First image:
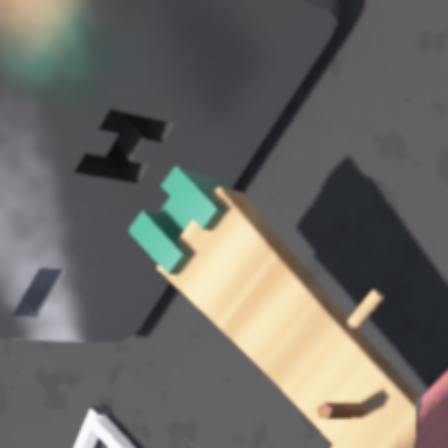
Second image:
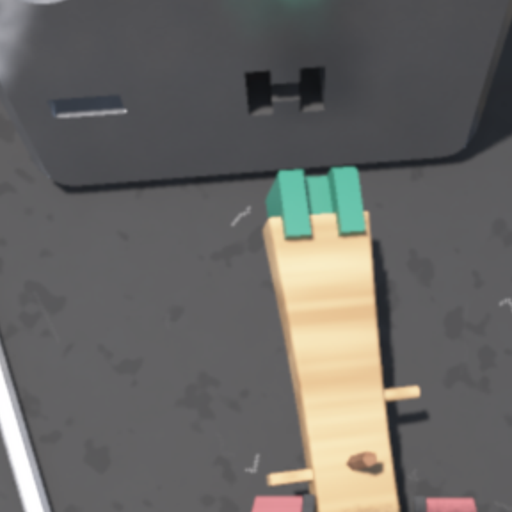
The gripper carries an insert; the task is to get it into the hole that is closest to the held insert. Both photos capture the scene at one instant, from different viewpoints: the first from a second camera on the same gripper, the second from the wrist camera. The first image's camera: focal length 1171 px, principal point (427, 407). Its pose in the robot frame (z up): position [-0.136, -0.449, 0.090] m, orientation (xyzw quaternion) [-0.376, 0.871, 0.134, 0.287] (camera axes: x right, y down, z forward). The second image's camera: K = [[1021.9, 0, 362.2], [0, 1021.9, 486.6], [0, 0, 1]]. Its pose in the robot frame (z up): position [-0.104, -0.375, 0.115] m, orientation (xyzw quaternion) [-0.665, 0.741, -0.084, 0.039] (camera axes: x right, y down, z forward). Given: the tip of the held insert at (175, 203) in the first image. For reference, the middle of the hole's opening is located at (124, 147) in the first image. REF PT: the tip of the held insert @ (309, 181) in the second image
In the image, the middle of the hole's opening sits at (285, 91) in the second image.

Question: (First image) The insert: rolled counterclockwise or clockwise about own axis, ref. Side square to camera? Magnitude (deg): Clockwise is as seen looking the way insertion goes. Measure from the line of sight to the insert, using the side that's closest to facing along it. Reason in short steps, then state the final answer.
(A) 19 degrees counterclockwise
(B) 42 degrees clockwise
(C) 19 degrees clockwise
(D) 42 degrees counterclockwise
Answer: Across its tip, its midline runs from (153, 233) to (198, 173)
Square to the camera, that would run from (147, 230) to (204, 177)
So it's rolled about 19° counterclockwise
=> A
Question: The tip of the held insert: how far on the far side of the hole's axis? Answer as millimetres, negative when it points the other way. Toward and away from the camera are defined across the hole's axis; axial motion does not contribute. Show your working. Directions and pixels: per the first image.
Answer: The first image: tip at (175, 203), hole at (124, 147)
The second image: tip at (309, 181), hole at (285, 91)
Let g be the gap along the axis, d the offset away from the first image's camera, and s the offset to the right in the first image
s ≈ 1.2 mm
In the first image it looks 9.0 mm out along the axis: 0.75 g + 0.67 d = 9.0
In the second image it looks 1.8 mm across the axis (right is positive): -0.6 d + 0.8 s = 1.8
Solving: g = 13.3 mm, d = -1.4 mm
=> -1.4
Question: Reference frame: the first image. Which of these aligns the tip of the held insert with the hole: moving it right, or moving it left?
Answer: Left
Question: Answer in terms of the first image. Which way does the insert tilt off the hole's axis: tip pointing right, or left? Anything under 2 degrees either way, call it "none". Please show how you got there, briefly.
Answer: Tip at (175, 203)
30 mm back along its center line: (327, 366)
If it were straight, that would be at (296, 375)
The difference has a component of 30.7 px right
At about 8.54 px/mm, that's 30.7 / 8.54 = 3.6 mm
Its back end leans asin(3.6 / 30) = 7° that way, so its tip points left
=> Left
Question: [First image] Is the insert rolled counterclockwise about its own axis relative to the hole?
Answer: No
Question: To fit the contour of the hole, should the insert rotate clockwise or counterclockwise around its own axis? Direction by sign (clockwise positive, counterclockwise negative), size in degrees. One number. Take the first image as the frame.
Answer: -10
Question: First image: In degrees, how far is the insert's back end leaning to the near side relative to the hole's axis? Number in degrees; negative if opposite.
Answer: -6
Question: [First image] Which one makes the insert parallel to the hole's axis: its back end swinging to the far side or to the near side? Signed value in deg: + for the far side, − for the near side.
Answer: -6
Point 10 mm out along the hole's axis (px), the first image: (159, 198)
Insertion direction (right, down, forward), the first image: [-0.55, -0.73, 0.40]
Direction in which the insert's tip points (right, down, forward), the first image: [-0.66, -0.69, 0.28]
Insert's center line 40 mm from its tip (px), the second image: (351, 483)
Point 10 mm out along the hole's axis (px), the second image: (293, 161)
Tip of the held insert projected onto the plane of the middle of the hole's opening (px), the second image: (299, 89)
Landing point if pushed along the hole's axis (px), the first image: (128, 136)
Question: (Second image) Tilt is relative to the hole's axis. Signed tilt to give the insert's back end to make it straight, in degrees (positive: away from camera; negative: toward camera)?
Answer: -9°
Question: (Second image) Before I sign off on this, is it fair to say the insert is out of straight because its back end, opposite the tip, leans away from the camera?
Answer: Yes
